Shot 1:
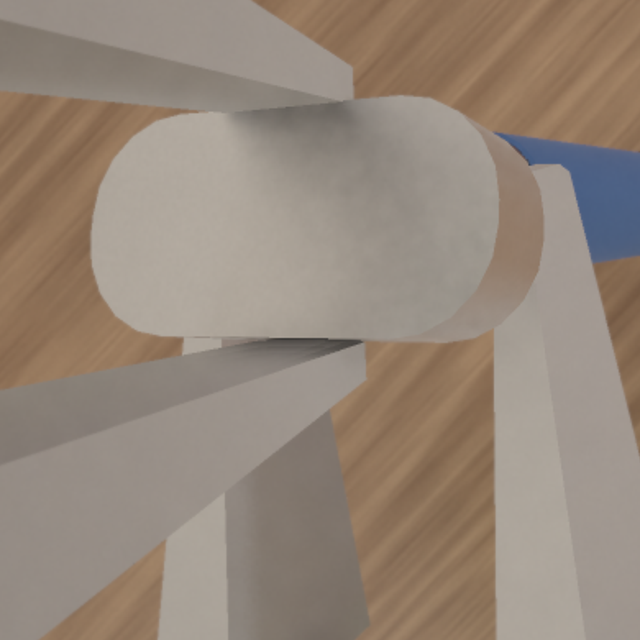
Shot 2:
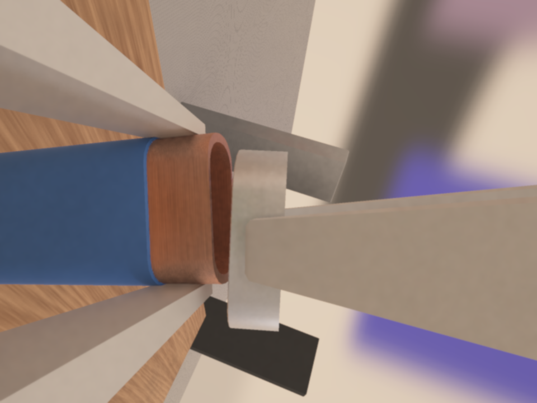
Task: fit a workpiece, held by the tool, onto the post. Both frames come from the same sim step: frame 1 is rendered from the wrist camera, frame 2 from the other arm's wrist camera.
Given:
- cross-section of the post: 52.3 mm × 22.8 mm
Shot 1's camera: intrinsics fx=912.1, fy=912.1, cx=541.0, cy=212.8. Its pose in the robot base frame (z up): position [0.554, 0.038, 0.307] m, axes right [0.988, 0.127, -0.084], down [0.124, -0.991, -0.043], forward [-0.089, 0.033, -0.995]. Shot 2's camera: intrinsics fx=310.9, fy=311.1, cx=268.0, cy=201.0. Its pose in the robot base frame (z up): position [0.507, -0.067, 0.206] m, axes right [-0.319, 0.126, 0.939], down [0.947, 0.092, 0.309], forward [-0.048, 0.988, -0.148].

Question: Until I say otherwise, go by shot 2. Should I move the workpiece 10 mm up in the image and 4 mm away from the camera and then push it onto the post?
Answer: No. Swing the workpiece's back end 5° up in the image and 10° towards the camera, pivoting on its leading end. Roll it 3° clockwise, as seen from its back end. Then make that move, and guide it straight on.
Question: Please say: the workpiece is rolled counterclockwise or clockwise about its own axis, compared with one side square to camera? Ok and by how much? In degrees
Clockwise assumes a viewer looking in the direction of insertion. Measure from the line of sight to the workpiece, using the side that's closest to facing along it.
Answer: Counterclockwise, 10°
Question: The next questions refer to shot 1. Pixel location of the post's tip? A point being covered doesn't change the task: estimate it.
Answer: (315, 205)
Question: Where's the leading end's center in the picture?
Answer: (345, 236)
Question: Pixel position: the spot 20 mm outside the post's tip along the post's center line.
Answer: (212, 206)
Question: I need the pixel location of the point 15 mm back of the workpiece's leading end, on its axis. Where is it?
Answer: (279, 219)
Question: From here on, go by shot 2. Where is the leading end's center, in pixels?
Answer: (236, 237)
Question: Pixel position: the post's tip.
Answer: (223, 207)
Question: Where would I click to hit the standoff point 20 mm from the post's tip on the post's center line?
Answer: (279, 205)
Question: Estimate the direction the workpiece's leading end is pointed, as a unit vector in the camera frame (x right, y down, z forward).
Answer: [-1.00, -0.05, 0.05]
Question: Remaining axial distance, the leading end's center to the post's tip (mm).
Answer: 6 mm
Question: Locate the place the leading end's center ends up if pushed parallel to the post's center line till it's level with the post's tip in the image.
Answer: (220, 238)
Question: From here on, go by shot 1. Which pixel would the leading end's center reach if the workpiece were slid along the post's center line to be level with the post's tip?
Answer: (371, 234)
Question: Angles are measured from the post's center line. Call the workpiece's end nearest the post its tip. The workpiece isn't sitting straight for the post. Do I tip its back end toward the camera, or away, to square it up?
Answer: Away
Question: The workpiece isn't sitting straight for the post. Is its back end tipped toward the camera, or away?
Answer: Toward
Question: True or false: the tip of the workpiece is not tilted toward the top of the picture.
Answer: True
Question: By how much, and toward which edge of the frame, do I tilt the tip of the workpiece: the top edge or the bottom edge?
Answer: 10° toward the top edge
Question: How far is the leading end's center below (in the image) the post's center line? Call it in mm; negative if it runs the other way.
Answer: 5
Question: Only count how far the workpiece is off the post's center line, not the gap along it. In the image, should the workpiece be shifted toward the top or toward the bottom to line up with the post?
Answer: Toward the top
